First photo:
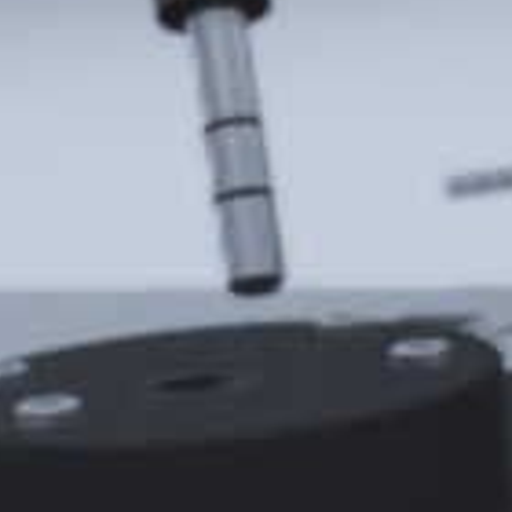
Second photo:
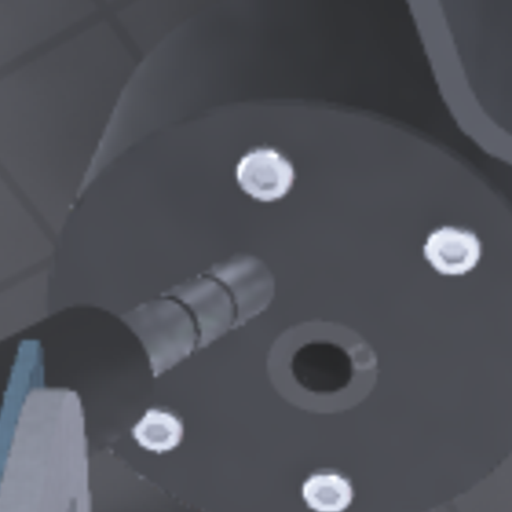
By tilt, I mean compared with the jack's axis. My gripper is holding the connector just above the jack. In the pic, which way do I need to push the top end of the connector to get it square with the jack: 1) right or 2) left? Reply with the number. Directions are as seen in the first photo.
1
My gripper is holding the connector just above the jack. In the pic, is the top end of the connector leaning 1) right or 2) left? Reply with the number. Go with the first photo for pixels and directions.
2
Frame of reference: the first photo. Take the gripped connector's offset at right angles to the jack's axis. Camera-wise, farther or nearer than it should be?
Farther
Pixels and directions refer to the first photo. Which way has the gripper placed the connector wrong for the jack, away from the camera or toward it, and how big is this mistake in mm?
Away from the camera, 14.3 mm.
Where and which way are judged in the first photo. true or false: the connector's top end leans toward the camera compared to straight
false
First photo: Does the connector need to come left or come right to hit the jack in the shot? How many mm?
Left, 7.0 mm
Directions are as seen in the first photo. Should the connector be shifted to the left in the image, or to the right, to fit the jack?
It should be shifted to the left.
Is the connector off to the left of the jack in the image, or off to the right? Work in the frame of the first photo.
It's off to the right.
